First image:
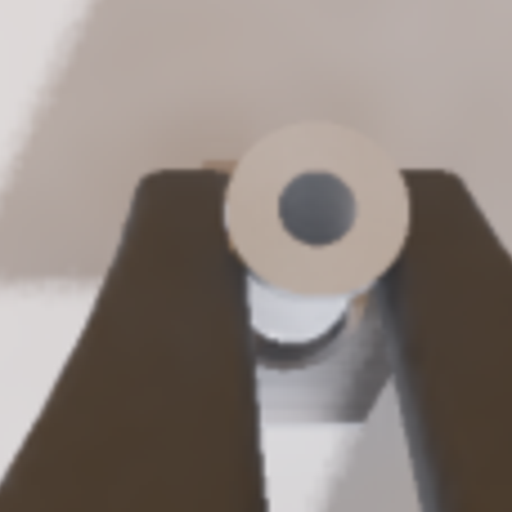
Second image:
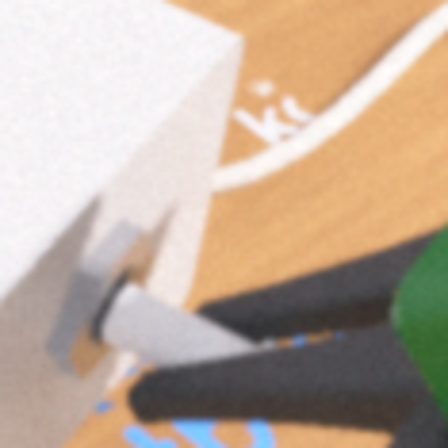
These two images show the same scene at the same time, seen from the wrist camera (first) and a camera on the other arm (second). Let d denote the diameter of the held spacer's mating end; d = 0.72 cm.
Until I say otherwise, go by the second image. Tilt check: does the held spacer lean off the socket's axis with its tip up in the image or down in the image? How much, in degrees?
0°
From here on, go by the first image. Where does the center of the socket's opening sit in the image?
(283, 289)
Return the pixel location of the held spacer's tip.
(291, 286)
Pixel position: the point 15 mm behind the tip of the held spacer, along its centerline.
(311, 227)
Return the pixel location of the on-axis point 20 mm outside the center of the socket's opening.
(308, 208)
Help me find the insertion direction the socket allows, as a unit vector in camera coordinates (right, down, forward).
[0.00, 0.23, 0.97]
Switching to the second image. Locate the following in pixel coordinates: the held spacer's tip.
(118, 312)
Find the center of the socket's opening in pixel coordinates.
(113, 306)
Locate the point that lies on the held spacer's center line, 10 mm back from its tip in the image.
(195, 351)
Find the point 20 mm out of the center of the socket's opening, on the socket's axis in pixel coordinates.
(267, 384)
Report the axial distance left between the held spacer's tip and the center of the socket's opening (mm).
1.0 mm
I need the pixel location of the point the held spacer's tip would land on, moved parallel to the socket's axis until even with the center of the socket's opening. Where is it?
(111, 308)
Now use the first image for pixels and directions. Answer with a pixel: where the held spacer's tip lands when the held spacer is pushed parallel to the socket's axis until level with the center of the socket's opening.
(290, 289)
